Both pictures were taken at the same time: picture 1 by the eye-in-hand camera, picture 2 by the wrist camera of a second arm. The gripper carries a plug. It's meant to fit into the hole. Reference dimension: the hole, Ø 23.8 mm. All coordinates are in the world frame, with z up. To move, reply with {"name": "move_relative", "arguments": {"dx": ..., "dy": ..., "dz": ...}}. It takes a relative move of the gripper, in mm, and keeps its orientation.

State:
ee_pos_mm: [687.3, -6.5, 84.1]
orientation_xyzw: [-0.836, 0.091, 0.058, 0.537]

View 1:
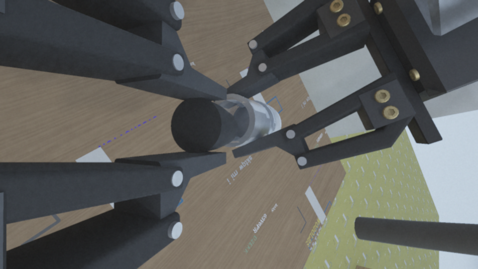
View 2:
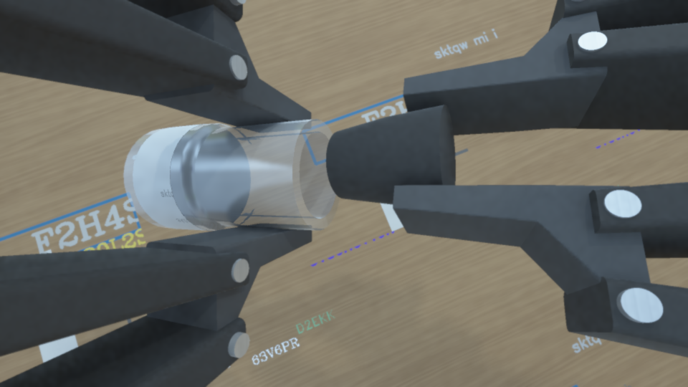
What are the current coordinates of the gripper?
[687.3, -6.5, 84.1]
